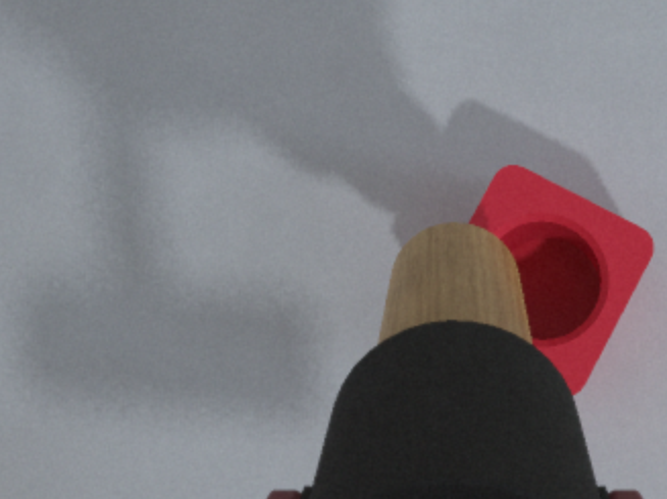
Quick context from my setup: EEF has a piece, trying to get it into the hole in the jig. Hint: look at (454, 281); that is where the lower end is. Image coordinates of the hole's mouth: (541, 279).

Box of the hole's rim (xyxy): [482, 220, 601, 339]
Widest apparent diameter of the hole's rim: 120 px
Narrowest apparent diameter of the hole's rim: 118 px
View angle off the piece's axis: 19 degrees
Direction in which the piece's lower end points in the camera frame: [0.00, -0.23, 0.97]
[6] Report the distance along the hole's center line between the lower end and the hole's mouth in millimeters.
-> Hard to tell when looking along the axis: roughly 9 to 37 mm. A look from the side would settle it.
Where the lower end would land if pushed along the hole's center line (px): (467, 289)
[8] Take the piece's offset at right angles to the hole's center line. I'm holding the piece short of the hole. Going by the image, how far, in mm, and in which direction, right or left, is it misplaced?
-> 19.9 mm, left
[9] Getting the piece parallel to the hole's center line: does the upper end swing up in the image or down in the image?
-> Up
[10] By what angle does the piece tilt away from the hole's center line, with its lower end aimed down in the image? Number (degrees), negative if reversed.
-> -24
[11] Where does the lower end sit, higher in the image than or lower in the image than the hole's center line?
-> Lower
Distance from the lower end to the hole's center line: 20.1 mm
